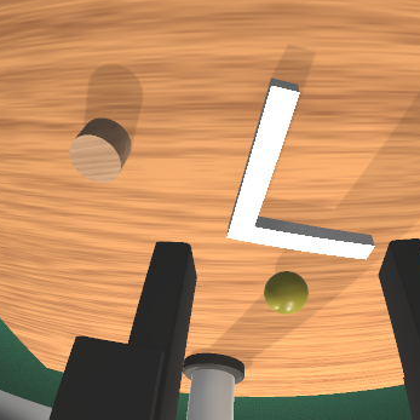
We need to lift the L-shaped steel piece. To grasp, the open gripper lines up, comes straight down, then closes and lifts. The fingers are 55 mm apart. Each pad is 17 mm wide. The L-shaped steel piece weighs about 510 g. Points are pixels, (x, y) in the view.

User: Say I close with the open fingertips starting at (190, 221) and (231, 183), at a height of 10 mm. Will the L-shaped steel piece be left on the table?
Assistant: Yes.
